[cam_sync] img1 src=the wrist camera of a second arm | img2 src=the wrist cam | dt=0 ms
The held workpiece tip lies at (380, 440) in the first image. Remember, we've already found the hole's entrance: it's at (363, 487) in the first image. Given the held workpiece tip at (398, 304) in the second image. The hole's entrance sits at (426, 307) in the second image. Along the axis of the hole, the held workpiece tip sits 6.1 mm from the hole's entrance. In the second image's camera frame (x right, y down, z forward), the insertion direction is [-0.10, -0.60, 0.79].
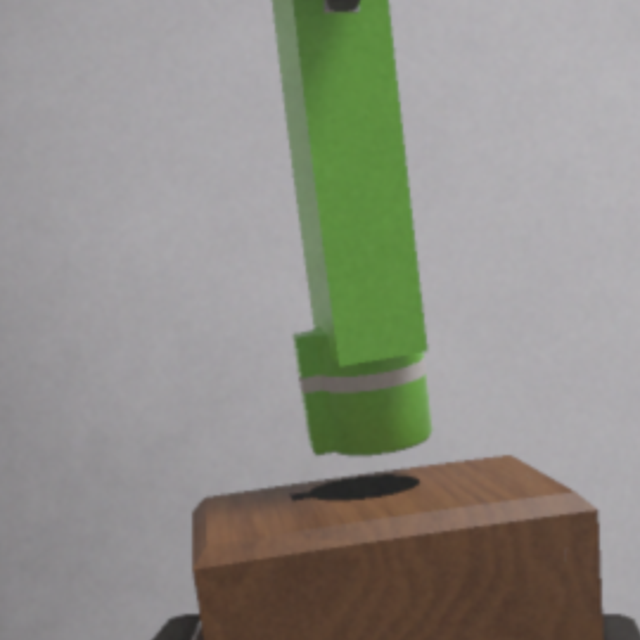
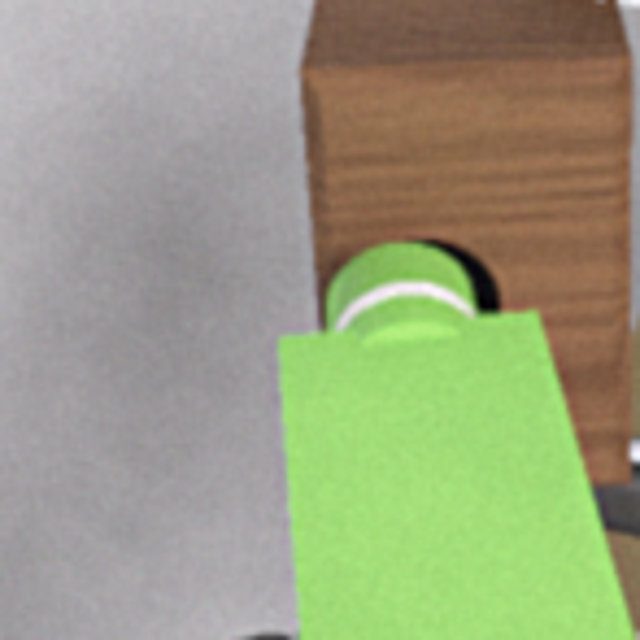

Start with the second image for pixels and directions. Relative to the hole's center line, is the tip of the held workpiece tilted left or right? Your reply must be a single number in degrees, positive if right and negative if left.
-6
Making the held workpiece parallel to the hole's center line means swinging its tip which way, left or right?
Right
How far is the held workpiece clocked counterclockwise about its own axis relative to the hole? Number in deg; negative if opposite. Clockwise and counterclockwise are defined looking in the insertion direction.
0
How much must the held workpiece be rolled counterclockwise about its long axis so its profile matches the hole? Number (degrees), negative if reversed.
0
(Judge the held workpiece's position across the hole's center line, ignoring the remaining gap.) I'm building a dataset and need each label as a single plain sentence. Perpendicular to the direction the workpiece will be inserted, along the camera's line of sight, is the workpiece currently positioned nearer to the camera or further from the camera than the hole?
It is positioned nearer to the camera.
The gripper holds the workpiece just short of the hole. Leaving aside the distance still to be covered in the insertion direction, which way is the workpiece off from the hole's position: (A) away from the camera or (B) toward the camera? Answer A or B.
B
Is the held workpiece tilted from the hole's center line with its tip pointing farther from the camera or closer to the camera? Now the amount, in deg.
Closer, 3°
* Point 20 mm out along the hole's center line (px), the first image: (350, 351)
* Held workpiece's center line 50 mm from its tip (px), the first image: (337, 102)
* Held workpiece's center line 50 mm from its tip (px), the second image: (449, 588)
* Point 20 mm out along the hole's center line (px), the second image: (424, 395)
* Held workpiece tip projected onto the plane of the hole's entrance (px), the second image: (400, 280)
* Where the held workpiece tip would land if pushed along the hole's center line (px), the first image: (384, 480)
